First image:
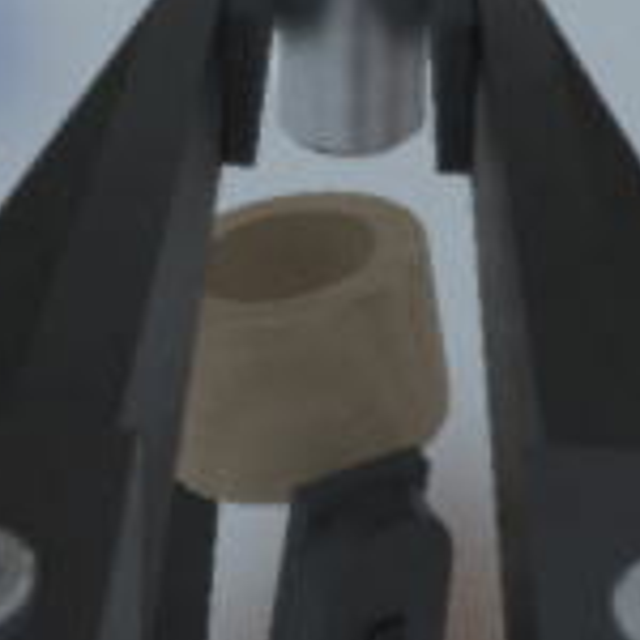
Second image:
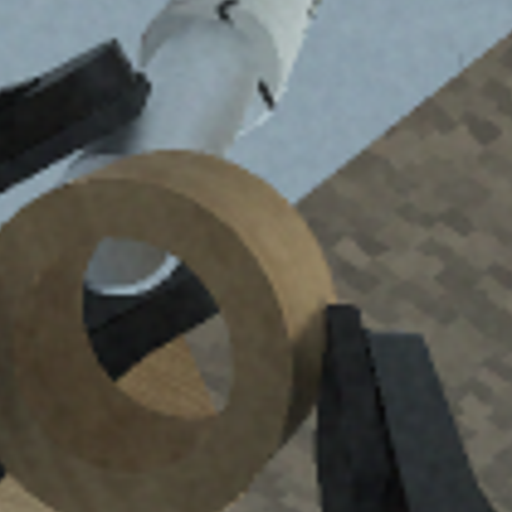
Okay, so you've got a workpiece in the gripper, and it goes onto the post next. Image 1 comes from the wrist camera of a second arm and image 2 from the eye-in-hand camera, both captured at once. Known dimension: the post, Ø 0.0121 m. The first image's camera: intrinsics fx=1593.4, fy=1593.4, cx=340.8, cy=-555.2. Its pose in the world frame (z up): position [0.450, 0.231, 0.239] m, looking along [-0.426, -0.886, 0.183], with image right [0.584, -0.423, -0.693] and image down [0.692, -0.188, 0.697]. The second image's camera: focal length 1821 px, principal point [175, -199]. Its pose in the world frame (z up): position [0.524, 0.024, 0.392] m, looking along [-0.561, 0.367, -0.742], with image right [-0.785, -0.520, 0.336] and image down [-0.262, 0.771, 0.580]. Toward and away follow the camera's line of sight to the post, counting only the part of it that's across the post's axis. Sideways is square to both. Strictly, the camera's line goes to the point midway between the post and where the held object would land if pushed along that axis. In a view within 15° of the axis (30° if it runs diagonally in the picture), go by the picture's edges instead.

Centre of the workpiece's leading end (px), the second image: [181, 310]
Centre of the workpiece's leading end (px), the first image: [284, 253]
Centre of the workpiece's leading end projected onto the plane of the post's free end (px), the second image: [206, 250]
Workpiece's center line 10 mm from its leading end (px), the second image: [135, 343]
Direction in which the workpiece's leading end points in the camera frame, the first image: [-0.15, -0.99, 0.05]
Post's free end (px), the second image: [113, 228]

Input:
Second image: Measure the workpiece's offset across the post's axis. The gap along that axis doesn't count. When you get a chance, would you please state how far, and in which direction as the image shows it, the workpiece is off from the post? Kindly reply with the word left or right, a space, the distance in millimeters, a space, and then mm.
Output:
right 8 mm

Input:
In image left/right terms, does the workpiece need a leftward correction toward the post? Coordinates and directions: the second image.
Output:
Yes
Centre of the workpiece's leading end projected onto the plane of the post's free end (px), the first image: [287, 88]

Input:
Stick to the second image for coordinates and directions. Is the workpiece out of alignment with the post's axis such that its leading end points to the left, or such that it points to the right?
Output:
Right
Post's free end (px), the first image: [349, 125]
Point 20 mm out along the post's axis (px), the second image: [63, 311]
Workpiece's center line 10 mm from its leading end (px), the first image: [301, 375]
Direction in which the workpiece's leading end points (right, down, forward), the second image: [0.32, 0.03, 0.95]
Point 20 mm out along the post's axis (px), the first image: [343, 368]
